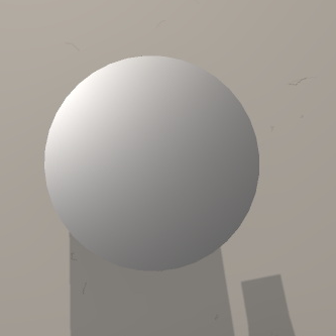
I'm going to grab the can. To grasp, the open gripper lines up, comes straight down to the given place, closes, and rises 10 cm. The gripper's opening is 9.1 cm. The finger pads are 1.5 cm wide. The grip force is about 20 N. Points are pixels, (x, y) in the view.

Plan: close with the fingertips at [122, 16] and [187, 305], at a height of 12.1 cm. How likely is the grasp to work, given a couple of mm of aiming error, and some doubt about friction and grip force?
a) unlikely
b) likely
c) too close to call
c
